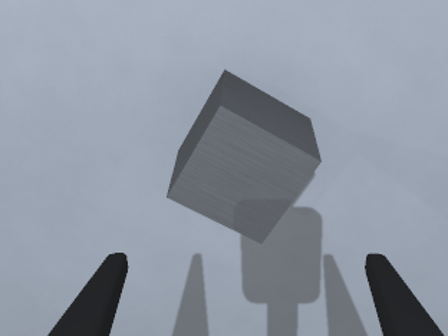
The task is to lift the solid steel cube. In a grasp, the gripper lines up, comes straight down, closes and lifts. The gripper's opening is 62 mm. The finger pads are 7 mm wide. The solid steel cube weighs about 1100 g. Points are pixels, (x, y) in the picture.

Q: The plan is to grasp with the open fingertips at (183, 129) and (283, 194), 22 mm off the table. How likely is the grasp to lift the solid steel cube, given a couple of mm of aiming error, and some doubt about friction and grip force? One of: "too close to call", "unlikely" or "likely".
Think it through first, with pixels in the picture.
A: Way in: clear.
The fingers overlap it by 30 mm from their tips.
Width at the pads: 52 mm
Once gripped, the pads press on it about 5° from head-on.
Weight: about 1100 g
Center of mass: (243, 155), 7 mm horizontally from the middle of where it's gripped
The pads can hold that.
Answer: likely
